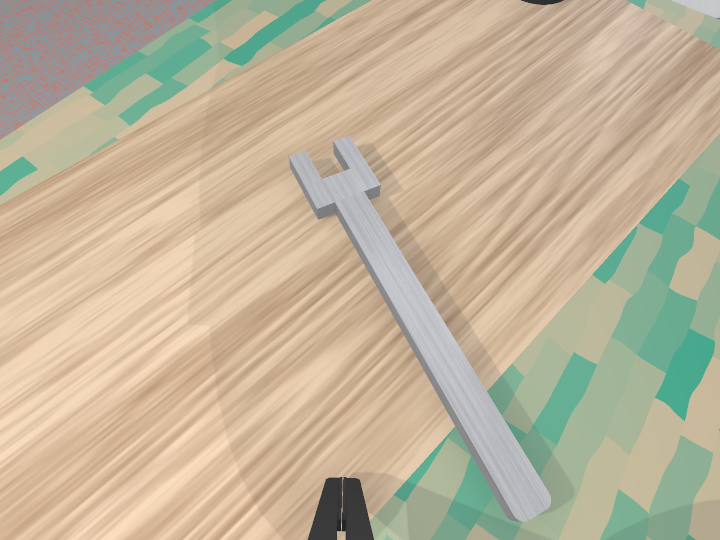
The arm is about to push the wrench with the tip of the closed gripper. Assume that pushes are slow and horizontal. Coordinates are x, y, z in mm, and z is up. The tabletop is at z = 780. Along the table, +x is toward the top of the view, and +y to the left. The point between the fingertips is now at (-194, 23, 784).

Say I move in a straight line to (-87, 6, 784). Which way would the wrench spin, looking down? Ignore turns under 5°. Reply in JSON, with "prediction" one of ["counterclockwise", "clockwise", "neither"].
{"prediction": "clockwise"}

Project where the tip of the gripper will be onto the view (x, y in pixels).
(385, 216)

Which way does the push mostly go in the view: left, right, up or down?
up

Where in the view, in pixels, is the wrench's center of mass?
(396, 282)

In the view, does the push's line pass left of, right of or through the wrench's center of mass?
Left of it

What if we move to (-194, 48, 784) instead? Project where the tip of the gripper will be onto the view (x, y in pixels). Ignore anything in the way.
(268, 482)
